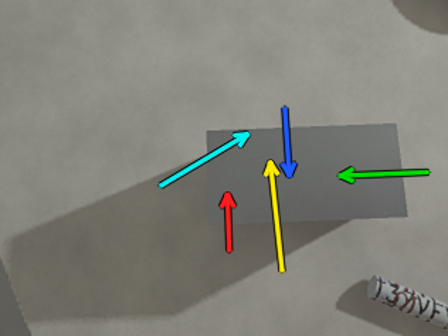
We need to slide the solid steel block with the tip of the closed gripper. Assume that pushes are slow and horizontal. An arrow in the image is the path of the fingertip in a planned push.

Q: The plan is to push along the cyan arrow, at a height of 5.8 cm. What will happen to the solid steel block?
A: It slides, and turns clockwise by about 15° (seen from above).

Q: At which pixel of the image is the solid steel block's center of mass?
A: (294, 178)

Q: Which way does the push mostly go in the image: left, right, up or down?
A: right

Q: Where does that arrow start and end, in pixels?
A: From (161, 185) to (247, 134)
